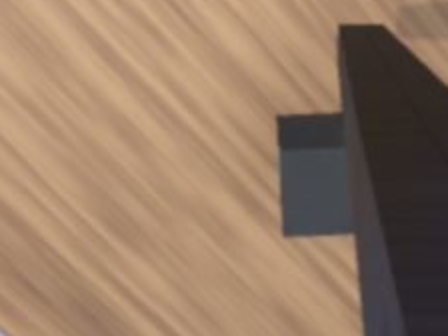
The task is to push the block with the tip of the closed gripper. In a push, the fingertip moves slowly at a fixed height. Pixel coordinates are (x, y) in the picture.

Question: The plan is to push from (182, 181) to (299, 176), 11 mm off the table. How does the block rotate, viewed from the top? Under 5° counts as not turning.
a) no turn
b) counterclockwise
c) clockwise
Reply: a
